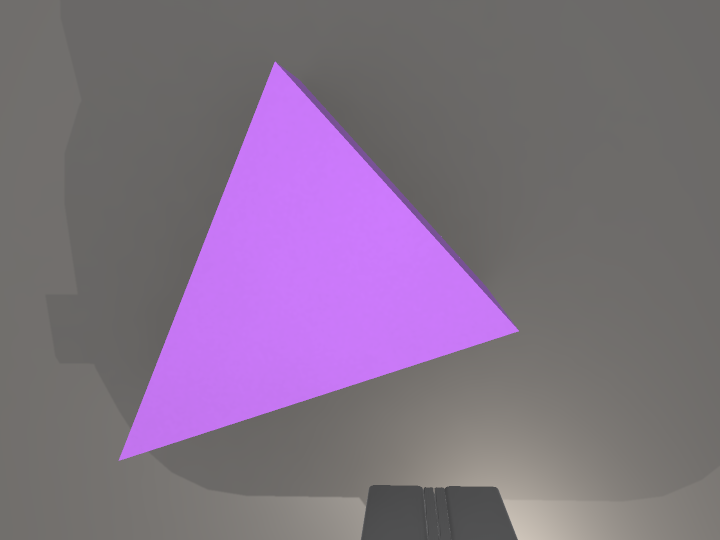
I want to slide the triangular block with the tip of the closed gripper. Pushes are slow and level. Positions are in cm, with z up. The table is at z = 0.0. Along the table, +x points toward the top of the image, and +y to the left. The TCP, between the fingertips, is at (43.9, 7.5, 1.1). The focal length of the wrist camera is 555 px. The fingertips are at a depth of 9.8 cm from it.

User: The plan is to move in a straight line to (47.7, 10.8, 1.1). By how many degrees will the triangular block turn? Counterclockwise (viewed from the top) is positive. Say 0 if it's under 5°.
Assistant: -26
